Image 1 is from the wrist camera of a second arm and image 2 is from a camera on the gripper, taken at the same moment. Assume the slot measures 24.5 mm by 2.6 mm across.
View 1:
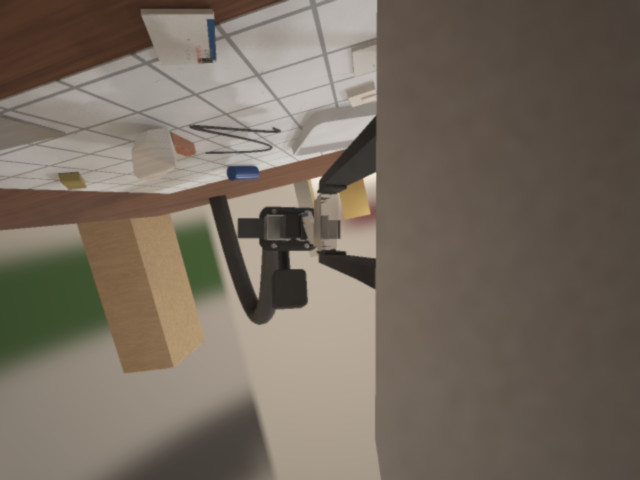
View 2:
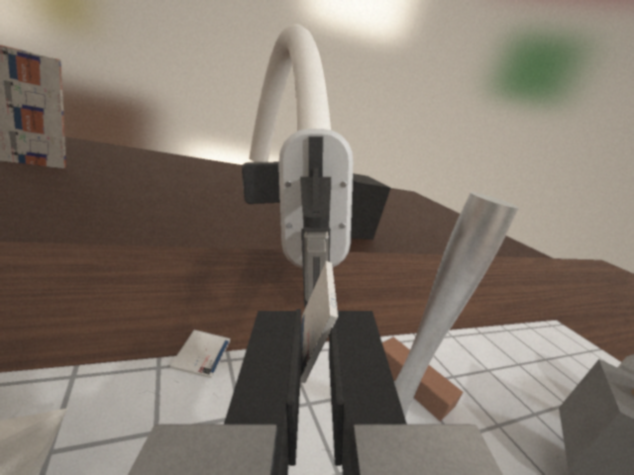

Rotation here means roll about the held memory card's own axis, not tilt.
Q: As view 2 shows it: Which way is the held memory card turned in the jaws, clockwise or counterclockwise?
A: clockwise

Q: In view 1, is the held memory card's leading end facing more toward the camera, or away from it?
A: toward

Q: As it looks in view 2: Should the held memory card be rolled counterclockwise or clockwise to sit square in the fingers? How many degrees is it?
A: 21° counterclockwise

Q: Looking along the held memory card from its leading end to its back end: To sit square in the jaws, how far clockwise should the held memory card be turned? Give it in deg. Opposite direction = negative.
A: 21

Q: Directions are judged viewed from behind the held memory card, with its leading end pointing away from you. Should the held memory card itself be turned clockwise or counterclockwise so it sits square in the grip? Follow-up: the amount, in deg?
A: 21° counterclockwise
